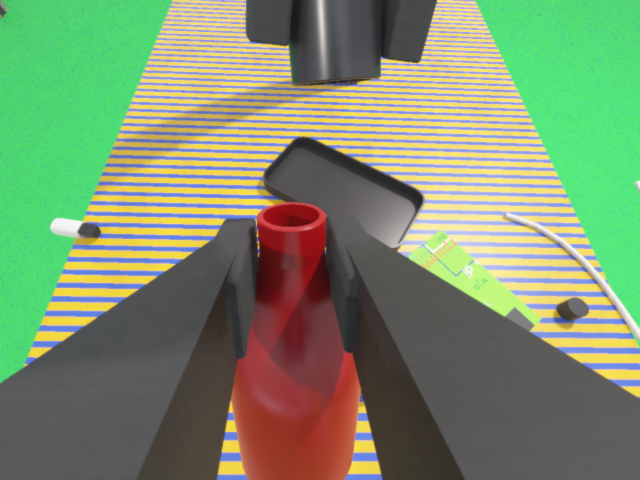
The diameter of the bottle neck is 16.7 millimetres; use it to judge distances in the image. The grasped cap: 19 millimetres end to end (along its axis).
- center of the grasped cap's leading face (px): x=335, y=82
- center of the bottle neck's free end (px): x=291, y=214
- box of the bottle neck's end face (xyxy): [256, 202, 326, 230]
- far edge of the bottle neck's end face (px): x=293, y=202
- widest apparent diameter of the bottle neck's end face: 70 px
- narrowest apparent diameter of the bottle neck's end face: 28 px
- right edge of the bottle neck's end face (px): x=326, y=215
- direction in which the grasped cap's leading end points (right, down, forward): [0.07, 0.92, 0.39]
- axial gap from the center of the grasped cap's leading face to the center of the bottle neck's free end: 27.8 mm
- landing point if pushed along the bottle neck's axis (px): x=332, y=187
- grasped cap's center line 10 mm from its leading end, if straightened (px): x=337, y=36

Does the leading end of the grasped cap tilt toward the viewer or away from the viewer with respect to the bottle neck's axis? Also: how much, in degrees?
toward, 5 degrees

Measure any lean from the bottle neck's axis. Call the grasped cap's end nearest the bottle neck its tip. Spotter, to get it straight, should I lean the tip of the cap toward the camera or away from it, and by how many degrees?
Away from the camera, 5°

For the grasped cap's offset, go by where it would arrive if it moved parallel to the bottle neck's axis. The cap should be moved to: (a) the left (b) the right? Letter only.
a

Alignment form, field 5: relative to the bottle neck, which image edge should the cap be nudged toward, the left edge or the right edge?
Left edge

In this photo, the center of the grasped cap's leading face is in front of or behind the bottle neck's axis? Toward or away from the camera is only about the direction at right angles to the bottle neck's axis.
behind

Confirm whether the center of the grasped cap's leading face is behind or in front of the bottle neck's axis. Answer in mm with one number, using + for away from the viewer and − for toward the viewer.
20.5

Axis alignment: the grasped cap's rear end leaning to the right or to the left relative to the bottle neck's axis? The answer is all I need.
left
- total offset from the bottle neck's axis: 23.1 mm
